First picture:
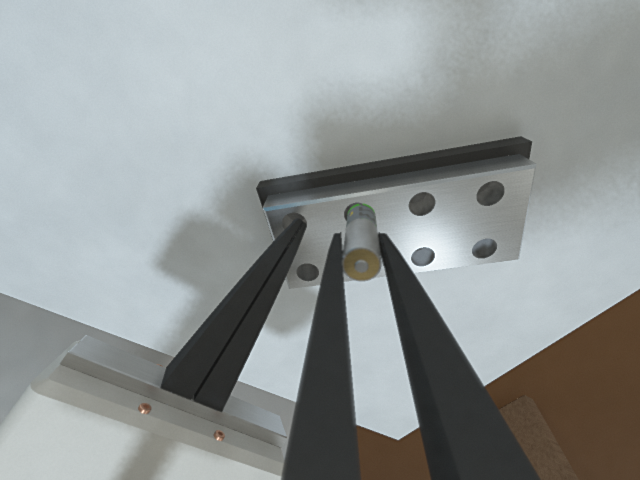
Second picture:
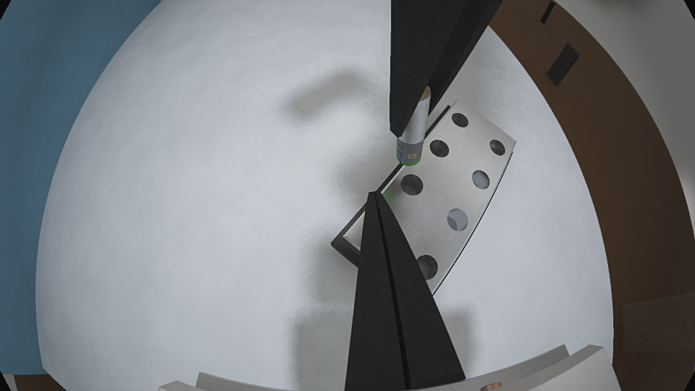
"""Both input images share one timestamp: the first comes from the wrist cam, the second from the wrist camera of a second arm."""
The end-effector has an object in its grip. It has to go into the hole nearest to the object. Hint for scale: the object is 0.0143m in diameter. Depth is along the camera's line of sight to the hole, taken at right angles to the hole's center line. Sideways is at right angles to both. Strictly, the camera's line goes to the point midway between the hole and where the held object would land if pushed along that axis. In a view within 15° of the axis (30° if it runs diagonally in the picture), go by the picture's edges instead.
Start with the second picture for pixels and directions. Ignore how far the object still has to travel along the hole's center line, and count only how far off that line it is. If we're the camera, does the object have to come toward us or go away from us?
toward us

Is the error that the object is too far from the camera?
Yes

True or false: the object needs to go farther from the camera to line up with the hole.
False

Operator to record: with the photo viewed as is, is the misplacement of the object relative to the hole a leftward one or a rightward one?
Leftward

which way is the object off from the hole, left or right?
left

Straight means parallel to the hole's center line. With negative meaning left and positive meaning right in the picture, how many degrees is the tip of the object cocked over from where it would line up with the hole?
9°
